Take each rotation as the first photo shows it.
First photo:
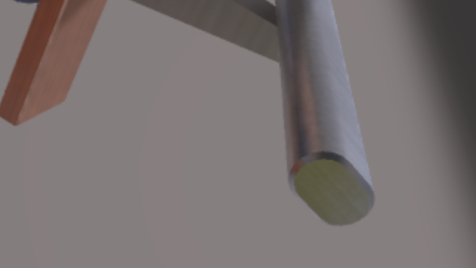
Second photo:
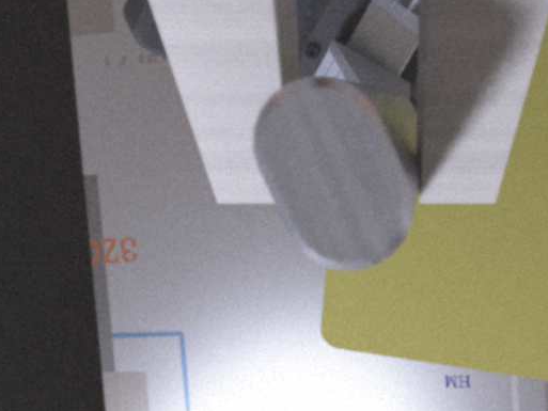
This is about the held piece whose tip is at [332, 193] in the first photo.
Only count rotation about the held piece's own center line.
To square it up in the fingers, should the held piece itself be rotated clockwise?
no
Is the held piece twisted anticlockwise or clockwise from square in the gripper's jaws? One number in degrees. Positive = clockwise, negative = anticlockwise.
25
